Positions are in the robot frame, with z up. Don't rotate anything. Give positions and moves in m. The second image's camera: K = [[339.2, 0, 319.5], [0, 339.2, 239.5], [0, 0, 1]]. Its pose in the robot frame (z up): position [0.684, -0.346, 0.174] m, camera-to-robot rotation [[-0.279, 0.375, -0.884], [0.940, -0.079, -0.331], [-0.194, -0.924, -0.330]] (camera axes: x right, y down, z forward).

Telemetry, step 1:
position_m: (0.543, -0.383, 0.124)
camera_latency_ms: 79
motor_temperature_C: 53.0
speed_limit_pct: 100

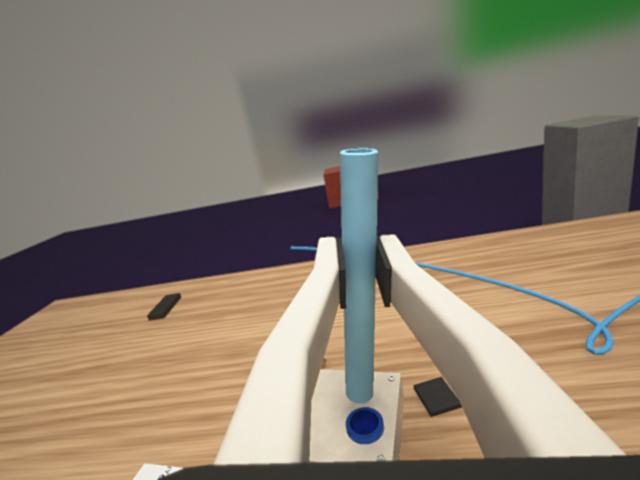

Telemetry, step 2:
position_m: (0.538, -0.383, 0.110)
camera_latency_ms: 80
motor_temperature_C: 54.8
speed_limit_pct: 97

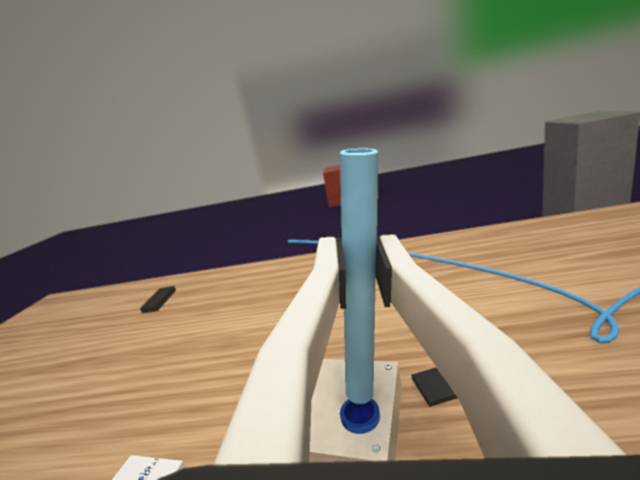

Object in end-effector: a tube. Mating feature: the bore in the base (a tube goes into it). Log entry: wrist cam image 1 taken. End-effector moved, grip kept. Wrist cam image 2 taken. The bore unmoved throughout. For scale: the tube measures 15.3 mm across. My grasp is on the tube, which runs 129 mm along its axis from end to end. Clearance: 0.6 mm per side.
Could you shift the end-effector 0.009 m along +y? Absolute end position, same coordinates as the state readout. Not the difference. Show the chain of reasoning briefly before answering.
Now at (0.538, -0.383, 0.110)
Move by (0.000, 0.009, 0.000)
x: 0.538 + 0.000 = 0.538
y: -0.383 + 0.009 = -0.374
z: 0.110 + 0.000 = 0.110
Answer: (0.538, -0.374, 0.110)
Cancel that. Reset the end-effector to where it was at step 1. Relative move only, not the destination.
(0.005, 0.000, 0.014)
